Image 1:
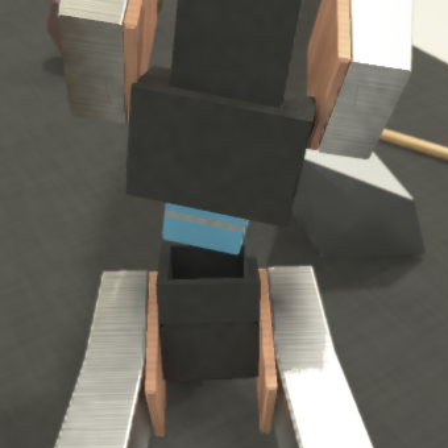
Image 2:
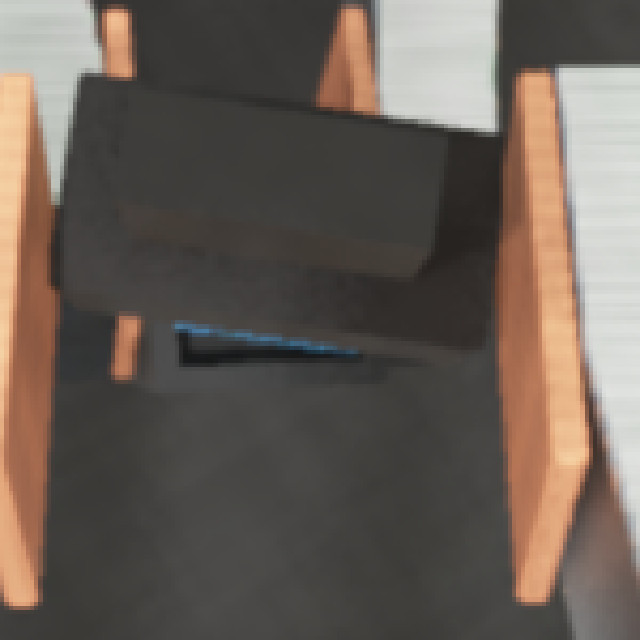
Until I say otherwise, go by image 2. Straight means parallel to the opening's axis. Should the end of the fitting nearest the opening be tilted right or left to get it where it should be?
left
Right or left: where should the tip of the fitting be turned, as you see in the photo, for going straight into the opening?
left
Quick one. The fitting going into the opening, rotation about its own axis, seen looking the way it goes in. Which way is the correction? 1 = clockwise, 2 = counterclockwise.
2
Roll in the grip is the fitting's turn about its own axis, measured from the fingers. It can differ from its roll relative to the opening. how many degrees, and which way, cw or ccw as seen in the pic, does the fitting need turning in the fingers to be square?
9° ccw
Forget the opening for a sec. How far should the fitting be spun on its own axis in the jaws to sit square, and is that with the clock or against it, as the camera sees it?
9 degrees against the clock
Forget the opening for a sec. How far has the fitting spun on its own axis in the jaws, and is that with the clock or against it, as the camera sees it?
9 degrees with the clock
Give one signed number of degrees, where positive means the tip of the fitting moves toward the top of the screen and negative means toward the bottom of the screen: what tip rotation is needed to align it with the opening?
5
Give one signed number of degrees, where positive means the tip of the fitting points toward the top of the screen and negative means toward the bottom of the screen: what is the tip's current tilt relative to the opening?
-5
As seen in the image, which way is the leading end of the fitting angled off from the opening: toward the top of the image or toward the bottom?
bottom
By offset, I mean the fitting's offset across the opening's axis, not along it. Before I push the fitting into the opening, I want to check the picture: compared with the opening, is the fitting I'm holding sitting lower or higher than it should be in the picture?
higher
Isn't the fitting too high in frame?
Yes
